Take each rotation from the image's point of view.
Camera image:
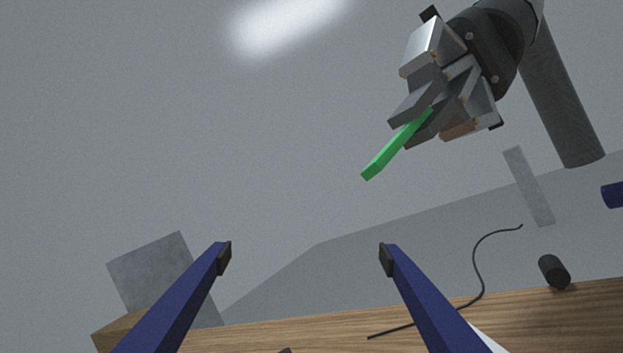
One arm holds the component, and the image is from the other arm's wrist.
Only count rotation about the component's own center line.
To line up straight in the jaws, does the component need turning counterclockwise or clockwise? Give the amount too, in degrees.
11 deg clockwise
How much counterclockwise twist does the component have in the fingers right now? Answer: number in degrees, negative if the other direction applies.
11
